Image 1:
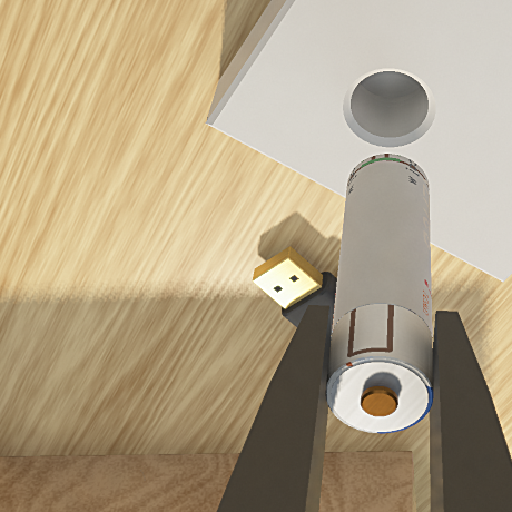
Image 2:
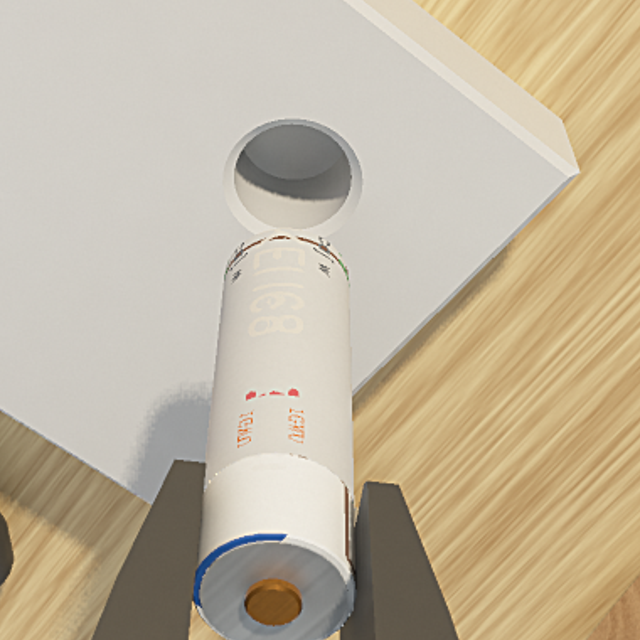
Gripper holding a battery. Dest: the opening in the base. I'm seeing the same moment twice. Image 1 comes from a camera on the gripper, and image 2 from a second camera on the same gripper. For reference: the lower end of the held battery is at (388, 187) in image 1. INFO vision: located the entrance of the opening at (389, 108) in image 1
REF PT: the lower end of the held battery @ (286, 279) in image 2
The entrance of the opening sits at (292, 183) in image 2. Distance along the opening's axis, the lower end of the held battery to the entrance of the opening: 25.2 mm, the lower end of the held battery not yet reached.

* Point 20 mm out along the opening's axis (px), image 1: (386, 169)
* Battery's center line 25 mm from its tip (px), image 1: (384, 278)
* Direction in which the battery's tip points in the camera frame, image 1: [0.04, -0.55, 0.83]
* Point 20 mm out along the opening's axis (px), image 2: (290, 259)
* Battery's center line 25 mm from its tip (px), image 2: (281, 416)
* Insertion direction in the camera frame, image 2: [0.03, -0.51, 0.86]
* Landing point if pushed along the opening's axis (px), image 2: (289, 181)
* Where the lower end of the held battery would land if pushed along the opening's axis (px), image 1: (391, 109)
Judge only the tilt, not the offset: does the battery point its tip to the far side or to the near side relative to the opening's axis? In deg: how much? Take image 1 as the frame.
Far side, 3.2 degrees
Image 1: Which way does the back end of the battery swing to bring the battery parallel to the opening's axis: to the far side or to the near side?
Far side
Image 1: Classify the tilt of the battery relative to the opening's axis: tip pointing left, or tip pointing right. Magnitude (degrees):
0.0 degrees
